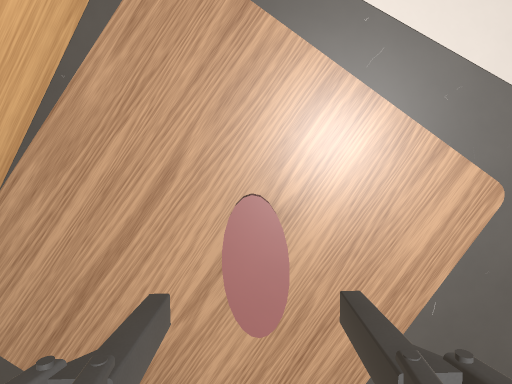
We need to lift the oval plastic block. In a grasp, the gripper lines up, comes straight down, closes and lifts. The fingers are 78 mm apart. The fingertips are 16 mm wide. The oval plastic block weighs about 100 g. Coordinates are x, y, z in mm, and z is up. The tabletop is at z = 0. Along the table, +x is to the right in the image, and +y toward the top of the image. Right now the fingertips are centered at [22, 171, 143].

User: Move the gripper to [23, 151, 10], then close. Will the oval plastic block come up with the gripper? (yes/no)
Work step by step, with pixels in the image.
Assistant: Open fingertips: [212, 263] and [299, 262]
Their height above the table: 10 mm
Way in: clear.
The fingers overlap it by 10 mm from their tips.
Width at the pads: 57 mm
Once gripped, the pads press on it head-on.
Weight: about 100 g
Center of mass: [255, 264], 1 mm horizontally from the middle of where it's gripped
The pads can hold that.
Answer: yes

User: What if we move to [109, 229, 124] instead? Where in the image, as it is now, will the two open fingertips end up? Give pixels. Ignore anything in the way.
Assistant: [349, 182] and [501, 180]

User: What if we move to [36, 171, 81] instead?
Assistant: [217, 267] and [335, 265]

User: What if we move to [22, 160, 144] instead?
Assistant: [170, 334] and [340, 332]
